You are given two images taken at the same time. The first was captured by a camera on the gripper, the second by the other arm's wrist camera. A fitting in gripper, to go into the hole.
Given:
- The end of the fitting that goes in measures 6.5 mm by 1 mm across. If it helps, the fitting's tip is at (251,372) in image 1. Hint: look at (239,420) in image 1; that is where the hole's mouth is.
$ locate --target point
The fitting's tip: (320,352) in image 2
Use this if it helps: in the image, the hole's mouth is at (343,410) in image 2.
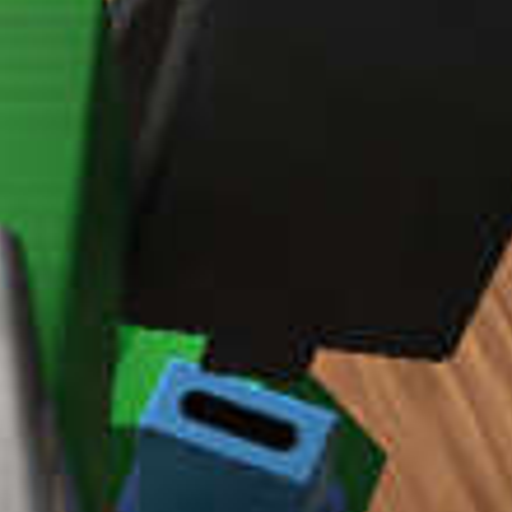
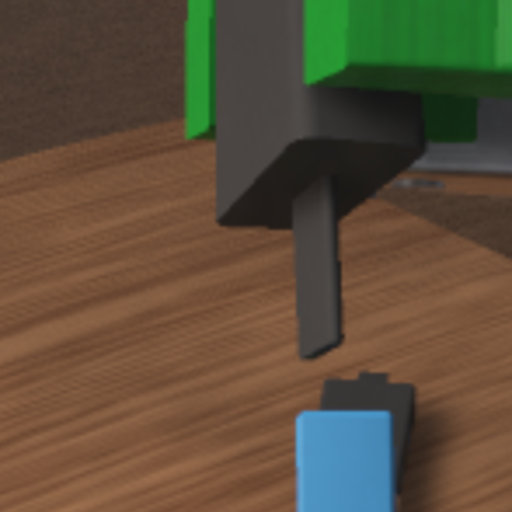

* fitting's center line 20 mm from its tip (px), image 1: (325,183)
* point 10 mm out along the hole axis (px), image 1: (247,336)
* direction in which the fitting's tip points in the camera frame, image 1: [-0.22, 0.63, 0.75]
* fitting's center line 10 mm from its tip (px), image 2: (314,201)
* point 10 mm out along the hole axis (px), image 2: (341,253)
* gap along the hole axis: 3.7 mm
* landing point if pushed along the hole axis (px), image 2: (321,411)
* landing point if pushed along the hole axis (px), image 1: (248,402)
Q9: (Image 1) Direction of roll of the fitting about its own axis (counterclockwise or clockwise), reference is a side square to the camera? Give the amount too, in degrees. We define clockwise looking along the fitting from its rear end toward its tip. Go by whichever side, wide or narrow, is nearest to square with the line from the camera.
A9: 17 degrees counterclockwise
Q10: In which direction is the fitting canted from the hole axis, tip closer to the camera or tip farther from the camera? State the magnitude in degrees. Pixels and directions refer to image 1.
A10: 1 degree farther
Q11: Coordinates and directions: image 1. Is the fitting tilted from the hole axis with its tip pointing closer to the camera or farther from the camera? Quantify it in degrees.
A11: 1 degree farther
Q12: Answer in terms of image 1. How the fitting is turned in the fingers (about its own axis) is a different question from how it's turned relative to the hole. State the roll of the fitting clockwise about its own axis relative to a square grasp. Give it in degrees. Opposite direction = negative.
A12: 0
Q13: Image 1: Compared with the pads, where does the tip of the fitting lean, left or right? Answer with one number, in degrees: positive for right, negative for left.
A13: -13
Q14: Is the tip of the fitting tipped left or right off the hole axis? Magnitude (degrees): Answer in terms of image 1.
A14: 8 degrees left
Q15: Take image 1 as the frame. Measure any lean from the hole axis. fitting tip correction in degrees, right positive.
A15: 8
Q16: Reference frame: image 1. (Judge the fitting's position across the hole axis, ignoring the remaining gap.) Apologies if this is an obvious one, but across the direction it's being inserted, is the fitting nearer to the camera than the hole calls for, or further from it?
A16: further
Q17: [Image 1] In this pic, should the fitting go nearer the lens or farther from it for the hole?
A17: Nearer
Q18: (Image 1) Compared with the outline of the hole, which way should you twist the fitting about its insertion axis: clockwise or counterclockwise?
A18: Twist it clockwise.
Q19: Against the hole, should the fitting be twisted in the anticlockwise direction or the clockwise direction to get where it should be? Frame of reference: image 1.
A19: clockwise
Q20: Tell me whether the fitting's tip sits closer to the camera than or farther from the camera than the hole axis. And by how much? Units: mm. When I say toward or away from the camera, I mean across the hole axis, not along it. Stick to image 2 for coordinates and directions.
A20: 0.0 mm
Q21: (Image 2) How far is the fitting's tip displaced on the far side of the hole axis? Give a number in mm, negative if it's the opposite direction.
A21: 0.0
